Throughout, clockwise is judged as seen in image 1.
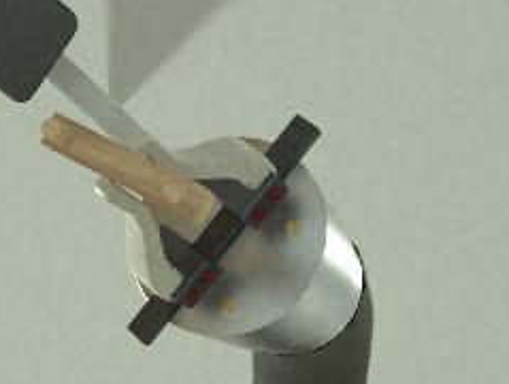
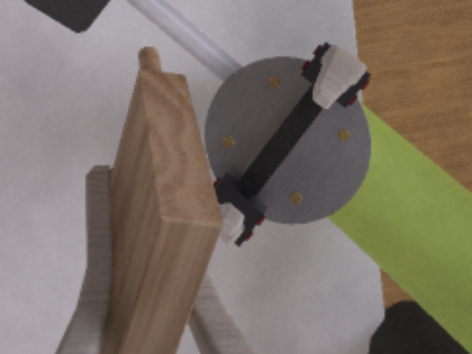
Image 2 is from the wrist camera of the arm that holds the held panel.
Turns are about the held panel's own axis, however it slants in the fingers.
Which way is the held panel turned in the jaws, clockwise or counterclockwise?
Counterclockwise
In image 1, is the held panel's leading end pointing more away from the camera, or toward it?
Toward
